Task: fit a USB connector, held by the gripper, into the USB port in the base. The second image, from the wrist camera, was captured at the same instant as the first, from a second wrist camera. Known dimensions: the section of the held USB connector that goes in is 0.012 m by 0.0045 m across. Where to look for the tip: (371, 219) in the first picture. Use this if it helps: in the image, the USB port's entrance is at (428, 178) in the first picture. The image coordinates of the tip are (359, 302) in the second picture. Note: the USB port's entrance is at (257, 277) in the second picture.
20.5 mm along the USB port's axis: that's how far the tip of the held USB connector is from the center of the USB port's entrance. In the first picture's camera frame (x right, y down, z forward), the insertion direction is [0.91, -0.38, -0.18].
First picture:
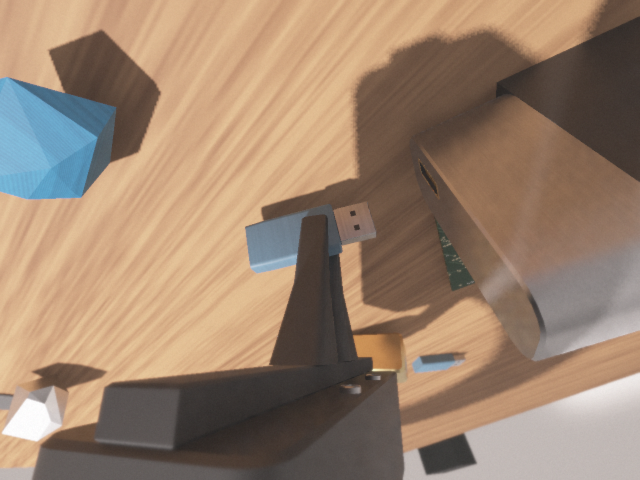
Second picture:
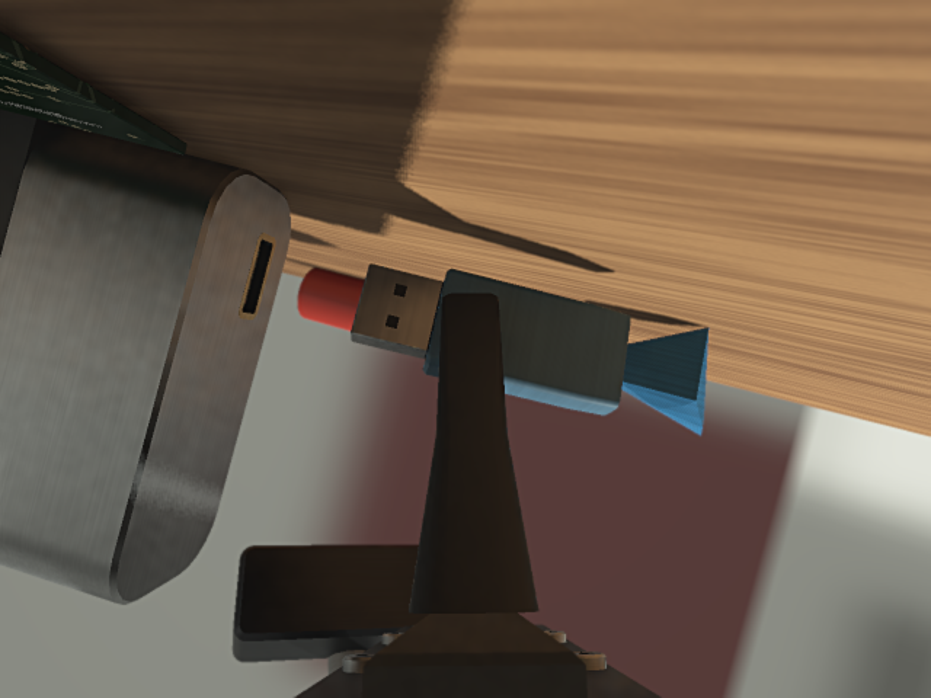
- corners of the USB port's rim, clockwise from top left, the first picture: (419, 160), (436, 184), (438, 196), (421, 172)
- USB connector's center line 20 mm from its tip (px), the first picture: (314, 233)
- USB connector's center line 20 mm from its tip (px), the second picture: (483, 332)
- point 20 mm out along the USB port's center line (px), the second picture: (368, 307)
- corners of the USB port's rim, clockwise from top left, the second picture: (261, 238), (273, 243), (254, 314), (241, 312)
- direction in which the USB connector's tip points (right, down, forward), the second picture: [-0.97, -0.24, -0.09]
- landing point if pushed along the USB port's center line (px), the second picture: (238, 269)
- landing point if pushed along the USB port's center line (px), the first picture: (431, 194)
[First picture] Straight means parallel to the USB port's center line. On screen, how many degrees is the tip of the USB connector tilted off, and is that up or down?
8°, down
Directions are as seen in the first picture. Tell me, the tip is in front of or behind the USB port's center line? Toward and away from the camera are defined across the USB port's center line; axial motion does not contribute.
behind
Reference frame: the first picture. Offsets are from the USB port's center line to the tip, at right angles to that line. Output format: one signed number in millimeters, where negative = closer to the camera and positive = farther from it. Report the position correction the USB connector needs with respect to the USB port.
-5.6
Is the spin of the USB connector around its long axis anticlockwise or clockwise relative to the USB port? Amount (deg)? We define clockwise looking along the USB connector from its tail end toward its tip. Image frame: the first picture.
19 deg clockwise
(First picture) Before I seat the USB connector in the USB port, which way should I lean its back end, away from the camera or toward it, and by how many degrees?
Away from the camera, by 7 degrees.
